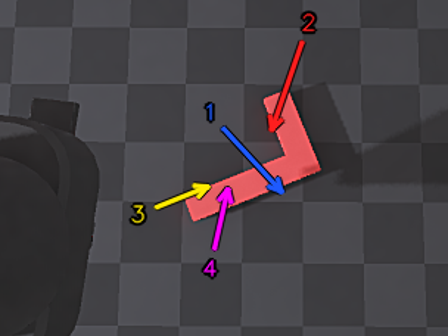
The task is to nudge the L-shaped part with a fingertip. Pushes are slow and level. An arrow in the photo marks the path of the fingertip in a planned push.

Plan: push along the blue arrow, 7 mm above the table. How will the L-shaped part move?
It slides, and turns counterclockwise by about 30° (seen from above).
